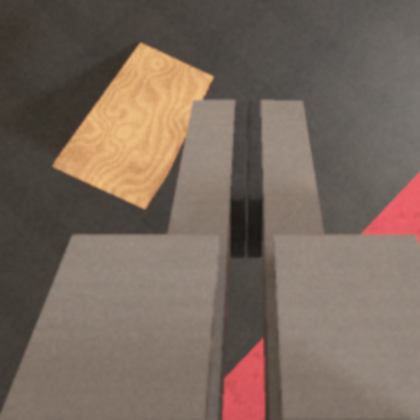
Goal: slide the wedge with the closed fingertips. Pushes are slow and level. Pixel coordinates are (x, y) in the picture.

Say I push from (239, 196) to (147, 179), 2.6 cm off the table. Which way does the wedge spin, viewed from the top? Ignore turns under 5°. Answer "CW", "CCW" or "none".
CW
